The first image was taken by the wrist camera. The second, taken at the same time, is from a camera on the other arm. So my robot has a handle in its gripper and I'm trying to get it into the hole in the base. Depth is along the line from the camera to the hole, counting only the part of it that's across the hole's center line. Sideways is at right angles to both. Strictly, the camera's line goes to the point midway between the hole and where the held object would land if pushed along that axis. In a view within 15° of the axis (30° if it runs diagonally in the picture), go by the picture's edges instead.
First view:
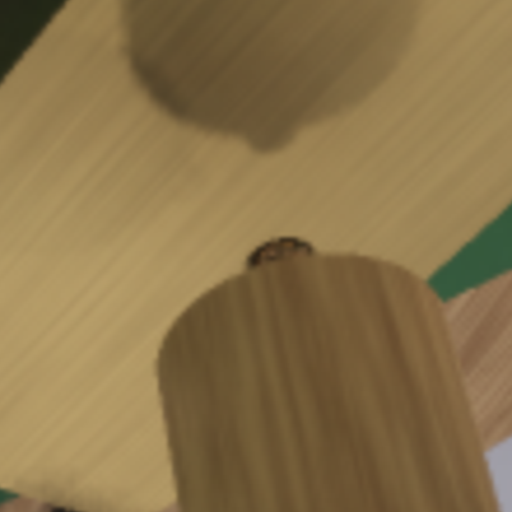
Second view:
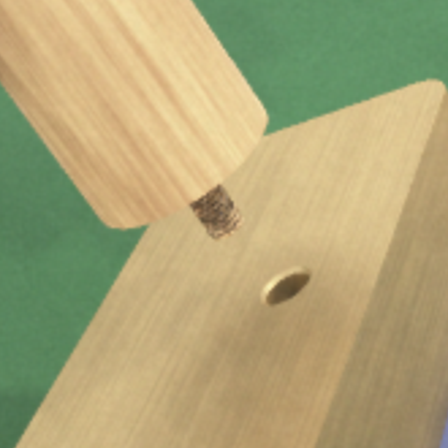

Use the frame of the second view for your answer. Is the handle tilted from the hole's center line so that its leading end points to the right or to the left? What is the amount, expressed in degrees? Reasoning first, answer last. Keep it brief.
Leading end at (228,228)
30 mm back along its center line: (117,71)
If it were straight, that would be at (121,67)
The difference has a component of 4.9 px to the left
At about 7.01 px/mm, that's 4.9 / 7.01 = 0.7 mm
Its tail end leans asin(0.7 / 30) = 1° that way, so its leading end points to the right
Answer: right, 1°

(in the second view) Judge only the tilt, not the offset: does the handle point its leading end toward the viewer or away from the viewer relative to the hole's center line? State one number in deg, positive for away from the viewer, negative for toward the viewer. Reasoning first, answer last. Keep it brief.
If it were straight, the handle would be seen about 67° from end-on
It's seen about 65° from end-on
Its tail end leans 67 - 65 = 2° toward the viewer, so its leading end points away from the viewer
Answer: 2

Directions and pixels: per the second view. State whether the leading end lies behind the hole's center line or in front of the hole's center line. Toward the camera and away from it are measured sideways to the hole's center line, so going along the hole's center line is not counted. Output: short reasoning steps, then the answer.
The second view: leading end at (228,228), hole at (285,285)
The first view: leading end at (282,260), hole at (281,265)
Let g be the gap along the axis, d the offset away from the second view's camera, and s the offset to the right in the second view
s ≈ -2.4 mm
In the second view it looks 12.3 mm out along the axis: 0.89 g + 0.45 d = 12.3
In the first view it looks -0.4 mm out along the axis: 0.74 g - 0.65 d + 0.18 s = -0.4
Solving: g = 8.8 mm, d = 10.0 mm
Answer: behind

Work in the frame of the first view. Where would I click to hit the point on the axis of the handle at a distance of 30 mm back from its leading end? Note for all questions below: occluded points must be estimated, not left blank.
(335,498)

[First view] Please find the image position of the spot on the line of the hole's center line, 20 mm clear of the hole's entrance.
(317,400)

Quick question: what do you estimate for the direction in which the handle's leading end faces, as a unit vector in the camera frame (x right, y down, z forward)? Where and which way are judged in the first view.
[-0.14, -0.72, 0.68]

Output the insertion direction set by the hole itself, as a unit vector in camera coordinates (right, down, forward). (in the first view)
[-0.17, -0.70, 0.69]

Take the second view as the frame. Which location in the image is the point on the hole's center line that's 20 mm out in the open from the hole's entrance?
(217,181)

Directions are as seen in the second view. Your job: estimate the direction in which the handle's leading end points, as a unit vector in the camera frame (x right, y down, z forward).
[0.48, 0.73, 0.50]

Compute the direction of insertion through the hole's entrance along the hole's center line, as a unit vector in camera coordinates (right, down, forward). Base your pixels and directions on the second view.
[0.46, 0.75, 0.48]

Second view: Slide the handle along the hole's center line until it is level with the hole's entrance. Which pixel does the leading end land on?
(256,270)

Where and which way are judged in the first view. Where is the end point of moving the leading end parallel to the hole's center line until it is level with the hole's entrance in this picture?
(267,203)

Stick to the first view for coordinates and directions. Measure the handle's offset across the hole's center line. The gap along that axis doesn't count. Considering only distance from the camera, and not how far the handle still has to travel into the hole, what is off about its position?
It is too close to the camera

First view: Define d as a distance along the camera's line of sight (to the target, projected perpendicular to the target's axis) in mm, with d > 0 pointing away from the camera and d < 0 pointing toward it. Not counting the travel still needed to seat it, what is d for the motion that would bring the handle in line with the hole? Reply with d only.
10.2
